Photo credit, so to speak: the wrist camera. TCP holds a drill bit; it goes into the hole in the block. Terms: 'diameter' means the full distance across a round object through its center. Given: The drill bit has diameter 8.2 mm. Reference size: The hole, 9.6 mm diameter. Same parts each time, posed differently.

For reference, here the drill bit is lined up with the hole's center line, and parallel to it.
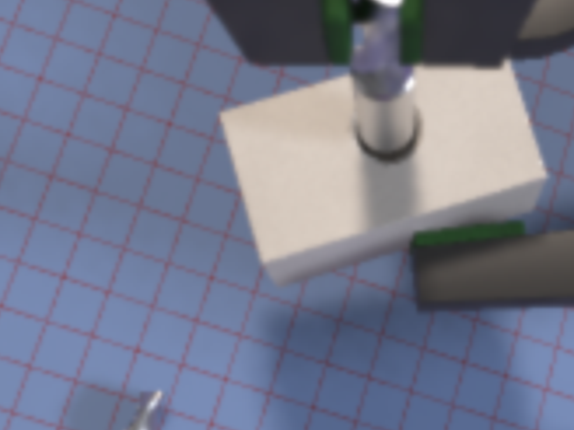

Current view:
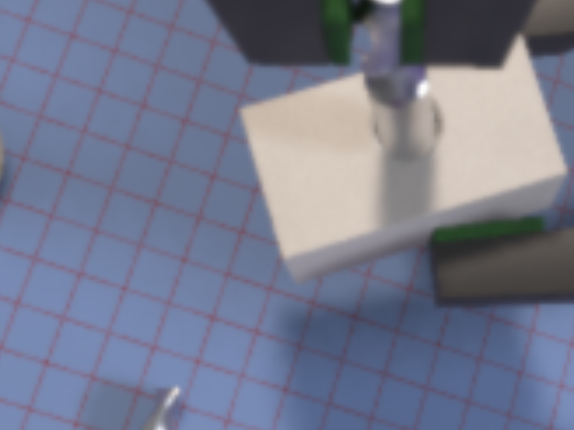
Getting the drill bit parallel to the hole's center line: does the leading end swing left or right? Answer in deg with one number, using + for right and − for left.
-3
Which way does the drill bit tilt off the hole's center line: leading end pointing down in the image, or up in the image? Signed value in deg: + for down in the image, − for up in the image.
1

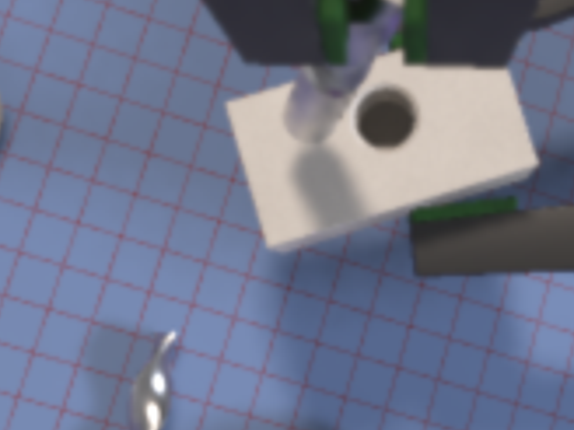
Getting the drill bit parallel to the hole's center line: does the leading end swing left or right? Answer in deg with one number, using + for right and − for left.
10
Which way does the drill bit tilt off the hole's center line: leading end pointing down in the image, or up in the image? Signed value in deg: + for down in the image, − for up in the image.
6

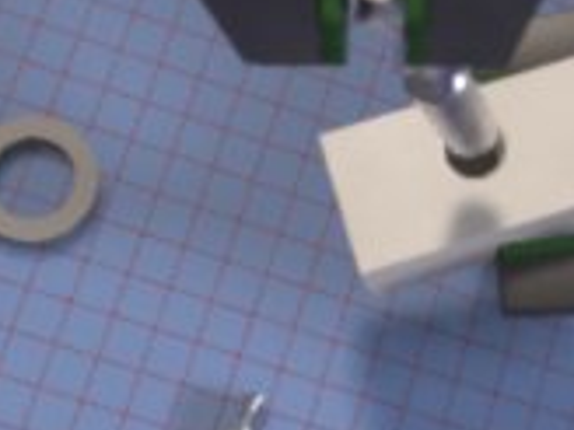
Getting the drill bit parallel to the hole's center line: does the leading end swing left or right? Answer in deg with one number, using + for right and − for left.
-8
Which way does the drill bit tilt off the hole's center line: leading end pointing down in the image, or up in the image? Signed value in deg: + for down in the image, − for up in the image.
1

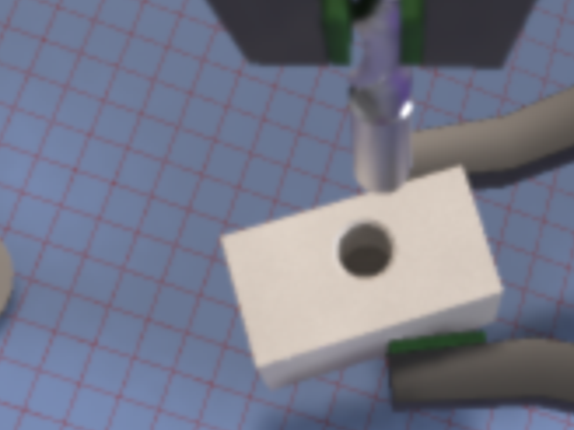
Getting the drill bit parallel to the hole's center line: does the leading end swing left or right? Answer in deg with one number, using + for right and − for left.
0
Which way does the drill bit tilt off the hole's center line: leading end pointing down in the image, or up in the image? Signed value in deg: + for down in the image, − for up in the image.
2

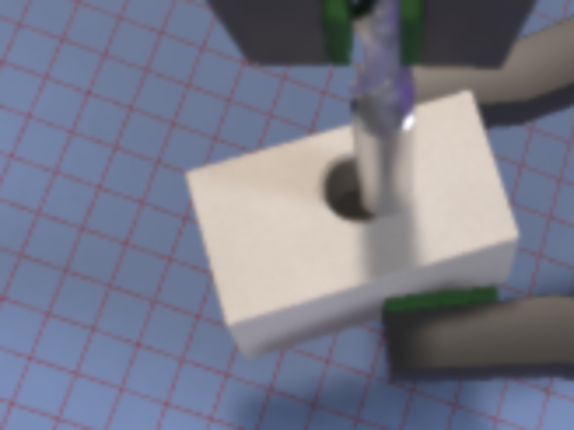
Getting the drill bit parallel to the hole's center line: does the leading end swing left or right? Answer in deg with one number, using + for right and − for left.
0
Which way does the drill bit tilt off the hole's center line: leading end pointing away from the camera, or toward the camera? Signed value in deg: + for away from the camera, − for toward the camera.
-4
